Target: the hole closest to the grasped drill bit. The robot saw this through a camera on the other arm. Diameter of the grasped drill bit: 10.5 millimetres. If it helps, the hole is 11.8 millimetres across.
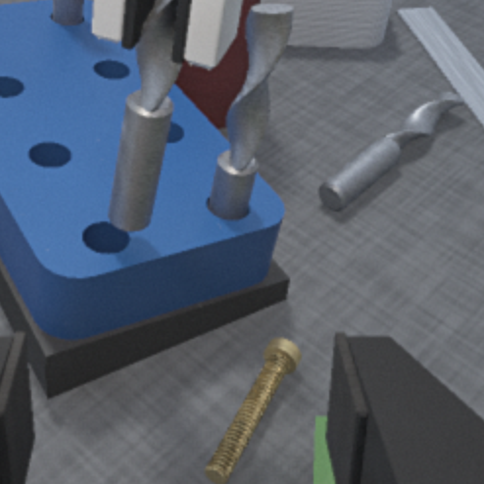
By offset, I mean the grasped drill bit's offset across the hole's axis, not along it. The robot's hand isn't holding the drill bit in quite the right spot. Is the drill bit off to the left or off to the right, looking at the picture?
It's off to the right.
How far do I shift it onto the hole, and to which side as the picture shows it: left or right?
5.0 mm to the left
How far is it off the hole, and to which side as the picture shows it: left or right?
5.0 mm to the right
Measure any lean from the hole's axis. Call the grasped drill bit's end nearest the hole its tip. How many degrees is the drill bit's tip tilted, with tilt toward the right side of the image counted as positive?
-2°
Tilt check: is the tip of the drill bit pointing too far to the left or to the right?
left
